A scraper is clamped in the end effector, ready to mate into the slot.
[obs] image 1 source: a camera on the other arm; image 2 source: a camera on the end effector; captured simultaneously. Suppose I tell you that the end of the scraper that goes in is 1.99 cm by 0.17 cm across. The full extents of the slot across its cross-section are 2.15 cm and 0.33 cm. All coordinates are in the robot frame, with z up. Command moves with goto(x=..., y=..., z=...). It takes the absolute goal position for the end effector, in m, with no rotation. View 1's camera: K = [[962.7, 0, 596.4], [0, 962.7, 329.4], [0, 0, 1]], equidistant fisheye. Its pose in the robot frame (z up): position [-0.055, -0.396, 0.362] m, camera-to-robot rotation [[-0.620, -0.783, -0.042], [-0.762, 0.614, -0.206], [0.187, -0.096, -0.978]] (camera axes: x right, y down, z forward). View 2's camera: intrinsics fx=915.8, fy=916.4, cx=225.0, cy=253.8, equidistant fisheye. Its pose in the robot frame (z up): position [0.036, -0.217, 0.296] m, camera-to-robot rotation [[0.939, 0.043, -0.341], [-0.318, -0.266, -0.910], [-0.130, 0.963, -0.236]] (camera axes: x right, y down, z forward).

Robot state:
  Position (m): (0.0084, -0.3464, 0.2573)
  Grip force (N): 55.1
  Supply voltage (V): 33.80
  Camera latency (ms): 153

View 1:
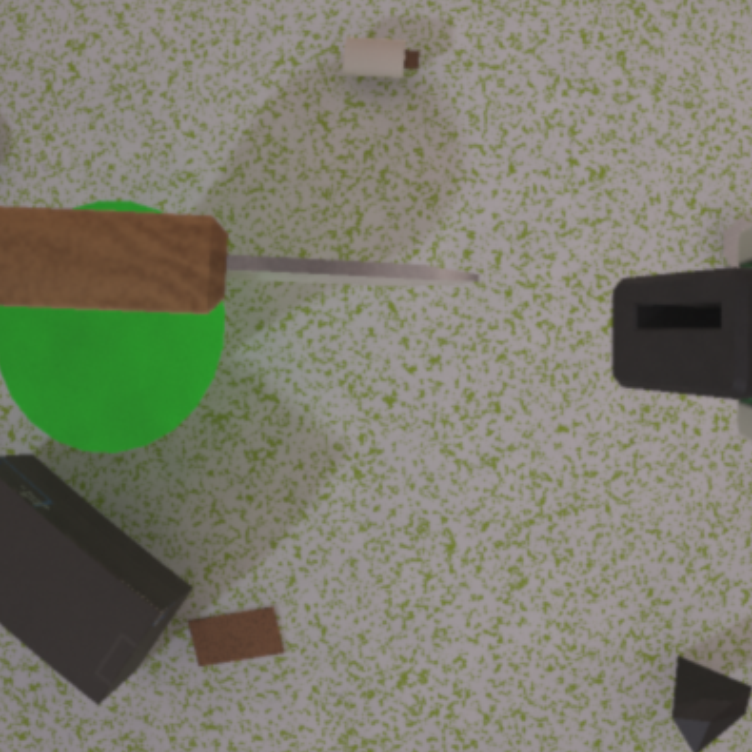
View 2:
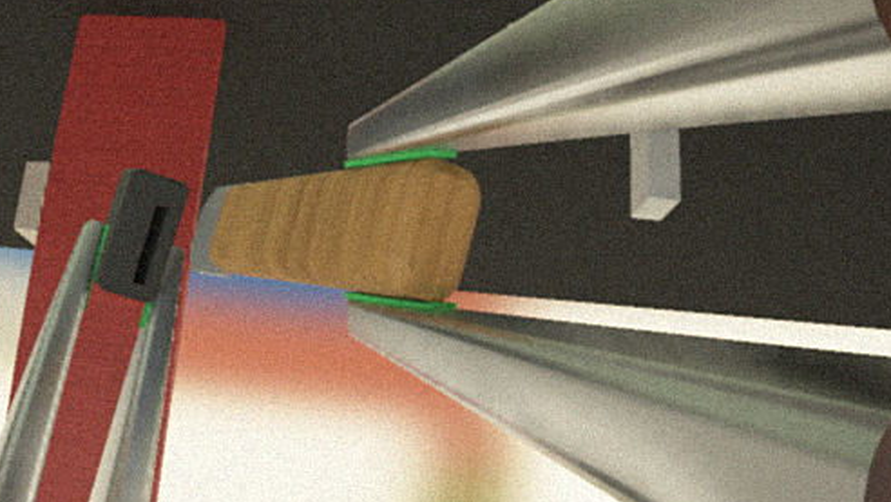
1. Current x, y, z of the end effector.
(0.0084, -0.3464, 0.2573)

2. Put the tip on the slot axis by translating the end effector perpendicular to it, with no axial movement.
goto(x=0.0031, y=-0.3449, z=0.2640)

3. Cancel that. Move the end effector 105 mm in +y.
goto(x=0.0084, y=-0.2414, z=0.2573)
